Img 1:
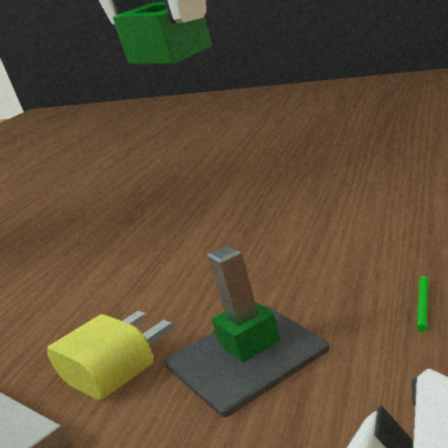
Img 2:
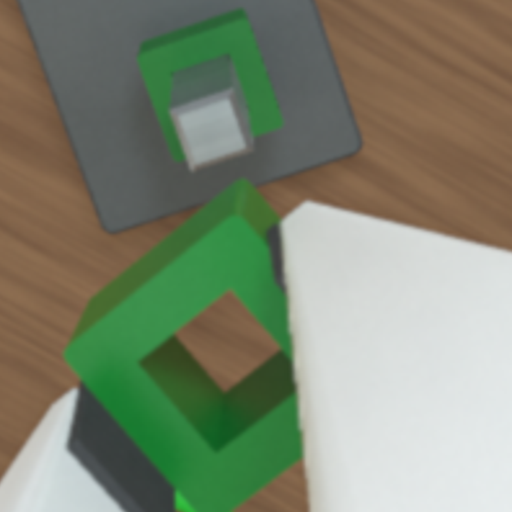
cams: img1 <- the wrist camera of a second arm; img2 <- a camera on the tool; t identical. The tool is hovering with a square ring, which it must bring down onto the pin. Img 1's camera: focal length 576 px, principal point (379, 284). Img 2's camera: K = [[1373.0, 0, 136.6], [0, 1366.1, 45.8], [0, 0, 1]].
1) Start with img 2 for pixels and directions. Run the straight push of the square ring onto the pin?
No. Swing the square ring's tail end 4° right and 2° down in the image, pivoting on its leading end. Twist it 21° clockwise, as seen from its tail end. Move the square ring 1.3 mm left and 1.7 mm up in the image. Then slide it straight on.
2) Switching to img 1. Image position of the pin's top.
(223, 251)
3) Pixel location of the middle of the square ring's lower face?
(171, 54)
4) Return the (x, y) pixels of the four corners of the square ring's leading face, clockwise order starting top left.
(127, 63), (168, 46), (213, 46), (174, 64)
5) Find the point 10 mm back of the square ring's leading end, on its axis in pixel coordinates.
(162, 27)
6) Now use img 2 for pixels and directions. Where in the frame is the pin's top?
(212, 131)
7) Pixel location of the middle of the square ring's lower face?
(231, 318)
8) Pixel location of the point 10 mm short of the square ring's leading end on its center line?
(226, 348)
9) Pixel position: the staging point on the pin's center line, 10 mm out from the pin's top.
(212, 144)
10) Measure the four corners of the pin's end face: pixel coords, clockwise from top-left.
(178, 115), (228, 98), (246, 147), (195, 164)
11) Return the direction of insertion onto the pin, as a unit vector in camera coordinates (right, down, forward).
[0.04, -0.16, 0.99]
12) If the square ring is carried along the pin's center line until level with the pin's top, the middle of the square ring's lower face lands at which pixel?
(219, 141)
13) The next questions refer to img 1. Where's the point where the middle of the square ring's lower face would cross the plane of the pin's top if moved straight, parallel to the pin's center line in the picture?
(226, 249)
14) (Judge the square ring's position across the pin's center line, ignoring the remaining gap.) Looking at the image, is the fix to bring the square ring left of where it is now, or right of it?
The fix is to bring it left.
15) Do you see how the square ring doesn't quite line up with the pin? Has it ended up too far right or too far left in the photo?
It's ended up too far right.
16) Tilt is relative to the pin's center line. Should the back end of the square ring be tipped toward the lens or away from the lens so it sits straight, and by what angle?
Away from the lens, 4°
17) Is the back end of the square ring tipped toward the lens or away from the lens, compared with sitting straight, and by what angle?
Toward the lens, 4°
